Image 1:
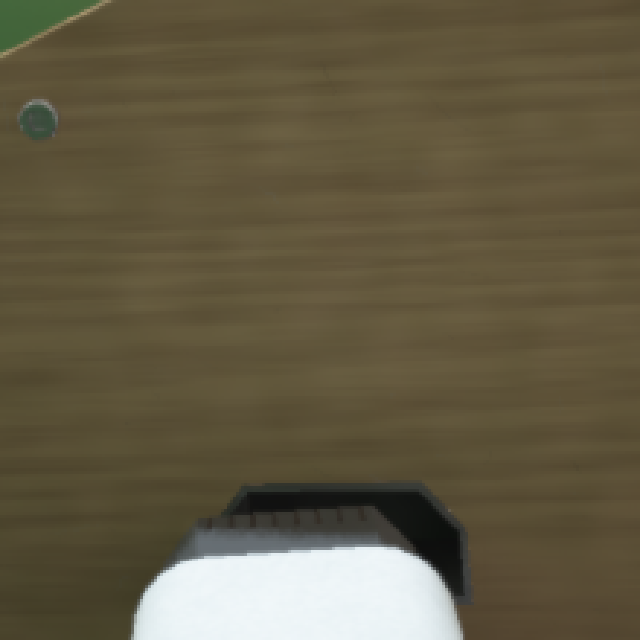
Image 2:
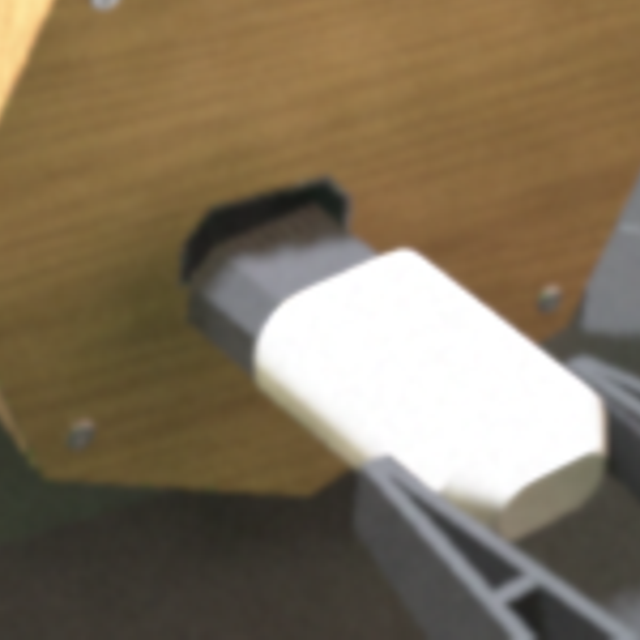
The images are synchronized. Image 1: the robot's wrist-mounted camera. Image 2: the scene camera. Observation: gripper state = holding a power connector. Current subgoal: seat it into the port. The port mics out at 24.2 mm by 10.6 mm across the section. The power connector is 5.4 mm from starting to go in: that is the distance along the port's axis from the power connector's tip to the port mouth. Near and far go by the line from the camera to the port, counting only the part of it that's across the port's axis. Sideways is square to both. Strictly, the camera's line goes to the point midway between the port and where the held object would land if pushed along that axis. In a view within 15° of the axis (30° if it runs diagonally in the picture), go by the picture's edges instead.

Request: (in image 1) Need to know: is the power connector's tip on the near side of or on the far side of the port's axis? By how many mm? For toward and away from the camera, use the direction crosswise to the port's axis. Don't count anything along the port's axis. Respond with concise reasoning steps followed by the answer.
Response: Image 1: tip at (289, 563), port at (336, 543)
Image 2: tip at (260, 256), port at (267, 227)
Let g be the gap along the axis, d the offset away from image 1's camera, and s the offset to the right in image 1
s ≈ -3.4 mm
In image 1 it looks 3.6 mm out along the axis: 0.37 g + 0.93 d + 0.02 s = 3.6
In image 2 it looks 2.3 mm out along the axis: 0.71 g + 0.32 d + 0.63 s = 2.3
Solving: g = 5.5 mm, d = 1.8 mm
Final answer: 1.8 mm to the far side
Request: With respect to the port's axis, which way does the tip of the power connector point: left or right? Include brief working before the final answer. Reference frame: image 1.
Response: Tip at (289, 563)
10 mm back along its center line: (292, 604)
If it were straight, that would be at (270, 603)
The difference has a component of 20.5 px right
At about 11.19 px/mm, that's 20.5 / 11.19 = 1.8 mm
Its tail end leans asin(1.8 / 10) = 10° that way, so its tip points left
Final answer: left
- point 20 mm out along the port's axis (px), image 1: (303, 622)
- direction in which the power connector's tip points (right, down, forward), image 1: [0.04, -0.06, 1.00]
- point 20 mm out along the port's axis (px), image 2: (338, 311)
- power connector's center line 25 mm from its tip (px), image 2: (382, 356)
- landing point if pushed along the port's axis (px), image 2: (241, 234)
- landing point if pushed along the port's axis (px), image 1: (298, 544)
